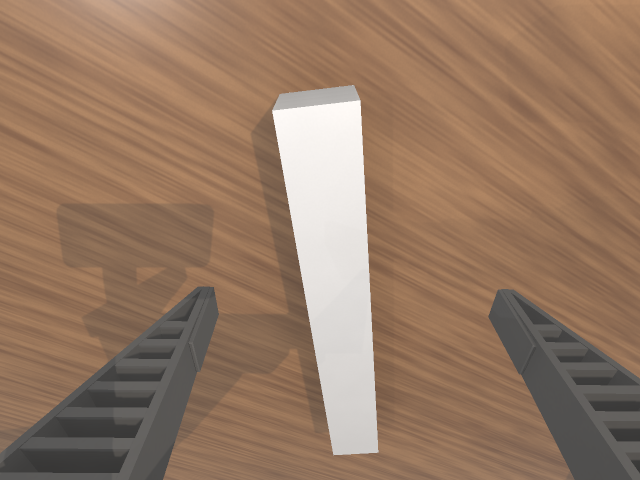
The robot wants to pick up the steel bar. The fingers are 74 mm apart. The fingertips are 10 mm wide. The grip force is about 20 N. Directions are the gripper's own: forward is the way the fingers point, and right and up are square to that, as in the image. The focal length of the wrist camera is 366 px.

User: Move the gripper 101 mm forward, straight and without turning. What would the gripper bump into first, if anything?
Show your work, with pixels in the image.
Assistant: Path of the gripper's tip: [354, 301] to [338, 163]
Height above the table: 89 mm to -12 mm
After 89 mm, a finger hits the table at [416, 183].
Answer: The table

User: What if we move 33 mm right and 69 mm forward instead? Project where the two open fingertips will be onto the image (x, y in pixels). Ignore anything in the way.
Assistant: [332, 191] and [505, 193]

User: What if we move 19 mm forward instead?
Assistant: [230, 260] and [468, 262]
